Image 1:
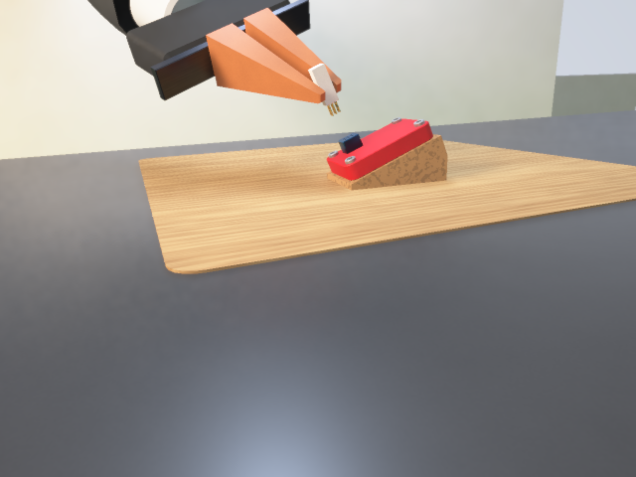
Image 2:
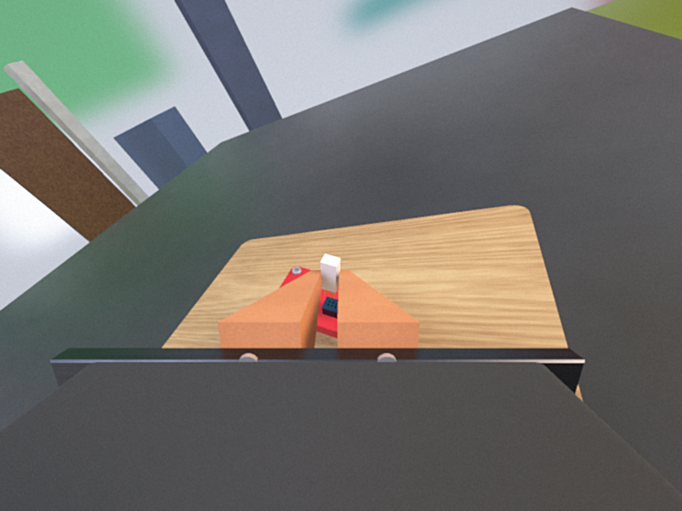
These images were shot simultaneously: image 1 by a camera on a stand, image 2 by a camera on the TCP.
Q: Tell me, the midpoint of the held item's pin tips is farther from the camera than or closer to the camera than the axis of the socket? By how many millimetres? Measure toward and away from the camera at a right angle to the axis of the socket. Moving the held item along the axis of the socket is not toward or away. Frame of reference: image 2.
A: closer, 3 mm
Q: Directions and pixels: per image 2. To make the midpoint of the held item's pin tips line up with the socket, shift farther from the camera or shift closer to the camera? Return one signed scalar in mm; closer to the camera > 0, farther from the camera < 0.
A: -3
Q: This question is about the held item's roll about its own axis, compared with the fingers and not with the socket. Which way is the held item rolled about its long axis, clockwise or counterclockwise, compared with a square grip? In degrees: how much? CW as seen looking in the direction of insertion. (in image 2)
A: Hard to tell from this view: probably between 45.0° clockwise and 16.0° clockwise. A closer look or another angle would help.
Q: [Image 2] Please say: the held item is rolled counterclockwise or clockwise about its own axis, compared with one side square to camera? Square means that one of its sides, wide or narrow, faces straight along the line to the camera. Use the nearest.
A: clockwise
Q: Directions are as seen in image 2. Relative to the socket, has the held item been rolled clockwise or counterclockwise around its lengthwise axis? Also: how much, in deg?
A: Hard to tell from this view: probably between 12.0° clockwise and 17.0° counterclockwise. A closer look or another angle would help.
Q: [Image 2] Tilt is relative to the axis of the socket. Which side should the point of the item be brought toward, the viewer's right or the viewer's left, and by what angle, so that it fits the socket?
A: The viewer's right, 1.9°
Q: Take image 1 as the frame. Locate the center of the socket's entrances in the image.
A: (348, 137)
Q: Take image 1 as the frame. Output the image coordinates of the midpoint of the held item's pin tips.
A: (335, 113)
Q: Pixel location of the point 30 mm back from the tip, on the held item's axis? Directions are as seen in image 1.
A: (316, 66)
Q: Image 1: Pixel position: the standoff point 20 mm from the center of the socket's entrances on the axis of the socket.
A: (335, 107)
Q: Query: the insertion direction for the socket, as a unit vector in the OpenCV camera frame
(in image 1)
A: [0.40, 0.83, 0.39]
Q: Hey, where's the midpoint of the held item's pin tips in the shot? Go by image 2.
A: (330, 294)
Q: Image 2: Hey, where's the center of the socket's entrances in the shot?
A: (332, 304)
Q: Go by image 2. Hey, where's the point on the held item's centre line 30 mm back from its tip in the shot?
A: (330, 260)
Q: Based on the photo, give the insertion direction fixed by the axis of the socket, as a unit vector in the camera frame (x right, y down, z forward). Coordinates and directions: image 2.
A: [0.01, 0.67, 0.74]
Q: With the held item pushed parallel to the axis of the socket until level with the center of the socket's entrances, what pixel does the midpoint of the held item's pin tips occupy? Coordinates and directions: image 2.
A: (331, 308)
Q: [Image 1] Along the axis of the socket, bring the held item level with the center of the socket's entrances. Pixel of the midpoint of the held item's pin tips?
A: (345, 137)
